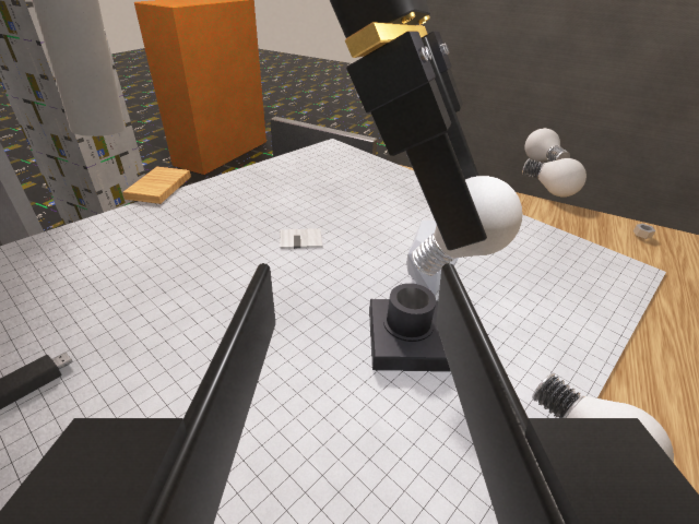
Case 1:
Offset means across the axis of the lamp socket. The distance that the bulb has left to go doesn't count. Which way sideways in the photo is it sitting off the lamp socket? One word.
right
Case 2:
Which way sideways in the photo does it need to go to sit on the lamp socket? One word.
left
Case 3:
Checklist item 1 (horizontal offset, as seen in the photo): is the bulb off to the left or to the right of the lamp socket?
Right
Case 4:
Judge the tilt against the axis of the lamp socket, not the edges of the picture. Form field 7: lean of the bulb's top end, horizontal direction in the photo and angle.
Right, 34°
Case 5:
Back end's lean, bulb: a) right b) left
a
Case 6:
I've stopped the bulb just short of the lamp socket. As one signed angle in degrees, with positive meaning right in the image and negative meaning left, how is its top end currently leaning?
34°
